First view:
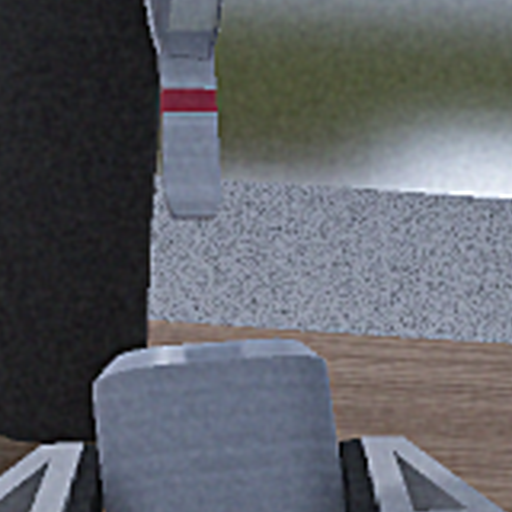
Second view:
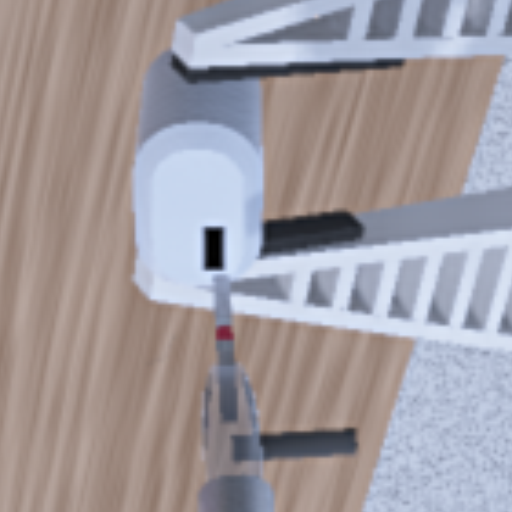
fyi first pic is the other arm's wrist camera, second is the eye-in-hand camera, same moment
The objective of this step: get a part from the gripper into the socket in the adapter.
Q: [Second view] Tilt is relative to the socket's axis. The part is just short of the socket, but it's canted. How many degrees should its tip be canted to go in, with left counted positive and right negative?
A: -2°
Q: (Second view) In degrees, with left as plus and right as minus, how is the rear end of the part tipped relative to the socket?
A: -2°
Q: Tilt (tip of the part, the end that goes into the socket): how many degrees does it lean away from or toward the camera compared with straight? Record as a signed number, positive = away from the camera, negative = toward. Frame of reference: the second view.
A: 2°
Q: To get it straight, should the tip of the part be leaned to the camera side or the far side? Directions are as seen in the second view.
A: Lean it 2° to the camera side.
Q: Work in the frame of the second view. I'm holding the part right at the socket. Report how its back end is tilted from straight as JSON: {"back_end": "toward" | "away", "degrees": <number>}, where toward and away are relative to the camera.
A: {"back_end": "toward", "degrees": 2}
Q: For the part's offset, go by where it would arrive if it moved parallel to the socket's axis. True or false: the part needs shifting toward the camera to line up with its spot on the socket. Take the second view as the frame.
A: False
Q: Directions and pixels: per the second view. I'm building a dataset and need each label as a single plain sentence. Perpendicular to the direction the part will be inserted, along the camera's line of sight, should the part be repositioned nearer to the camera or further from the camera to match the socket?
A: It should be repositioned further from the camera.
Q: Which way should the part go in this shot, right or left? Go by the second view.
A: It should go left.
